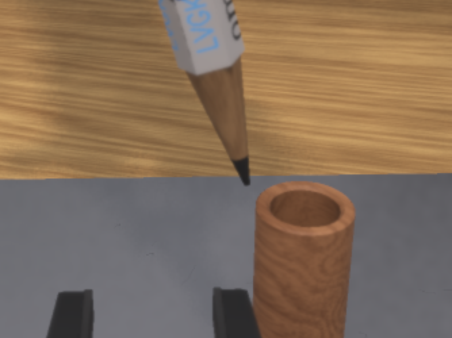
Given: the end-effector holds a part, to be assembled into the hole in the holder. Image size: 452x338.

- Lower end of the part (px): (247, 184)
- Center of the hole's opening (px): (305, 205)
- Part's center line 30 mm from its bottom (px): (201, 23)
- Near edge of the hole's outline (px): (305, 225)
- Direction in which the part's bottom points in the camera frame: [0.29, 0.87, 0.40]
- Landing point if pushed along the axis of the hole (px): (245, 243)
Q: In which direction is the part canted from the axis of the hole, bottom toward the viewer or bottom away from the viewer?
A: Away
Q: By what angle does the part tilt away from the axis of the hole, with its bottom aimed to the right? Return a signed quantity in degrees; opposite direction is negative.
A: 14.4
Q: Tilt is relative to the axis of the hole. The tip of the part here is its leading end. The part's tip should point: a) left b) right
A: a
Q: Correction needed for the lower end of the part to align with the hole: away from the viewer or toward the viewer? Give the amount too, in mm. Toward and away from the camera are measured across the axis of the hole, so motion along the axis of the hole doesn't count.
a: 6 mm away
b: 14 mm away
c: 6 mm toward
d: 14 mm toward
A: b
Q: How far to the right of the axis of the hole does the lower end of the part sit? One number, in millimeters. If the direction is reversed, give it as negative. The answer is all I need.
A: -10
